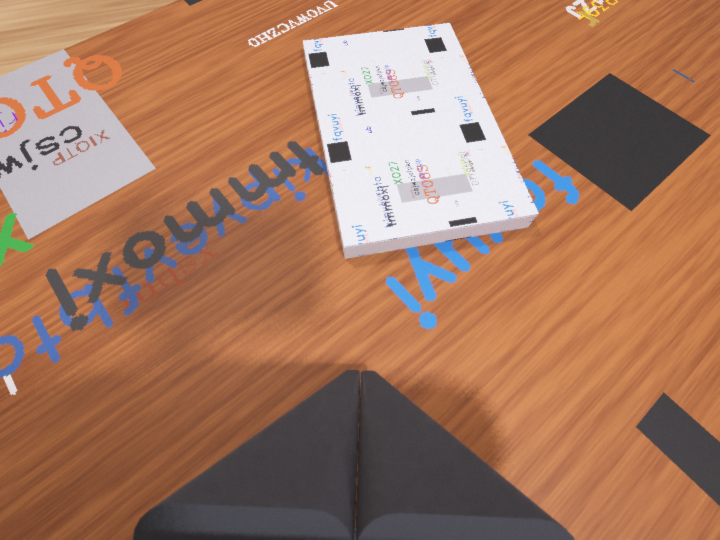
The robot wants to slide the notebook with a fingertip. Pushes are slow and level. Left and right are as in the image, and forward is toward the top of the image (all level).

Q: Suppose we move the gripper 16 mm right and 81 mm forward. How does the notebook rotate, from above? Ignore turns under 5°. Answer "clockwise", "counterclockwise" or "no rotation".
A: no rotation

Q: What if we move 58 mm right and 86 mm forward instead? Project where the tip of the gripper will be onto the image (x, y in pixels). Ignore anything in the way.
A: [488, 186]
